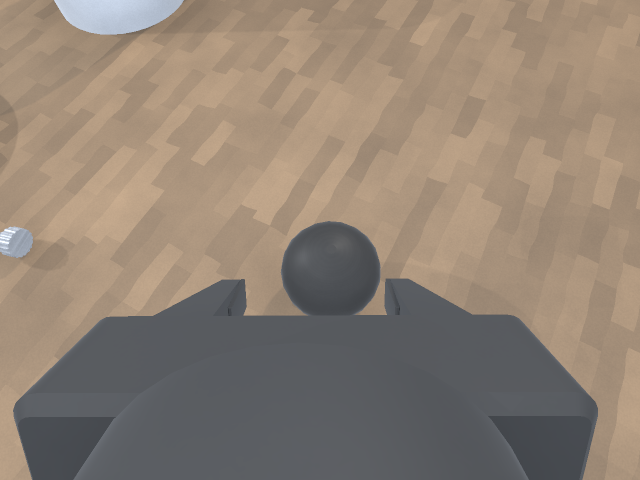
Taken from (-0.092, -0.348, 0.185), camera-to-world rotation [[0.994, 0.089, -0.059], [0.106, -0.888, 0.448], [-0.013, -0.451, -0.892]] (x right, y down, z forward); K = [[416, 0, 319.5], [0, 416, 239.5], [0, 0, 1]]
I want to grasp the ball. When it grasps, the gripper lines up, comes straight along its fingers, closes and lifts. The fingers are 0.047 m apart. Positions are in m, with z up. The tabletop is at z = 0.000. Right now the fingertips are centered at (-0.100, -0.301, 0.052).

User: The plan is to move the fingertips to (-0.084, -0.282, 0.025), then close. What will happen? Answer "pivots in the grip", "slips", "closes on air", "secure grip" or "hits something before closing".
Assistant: hits something before closing
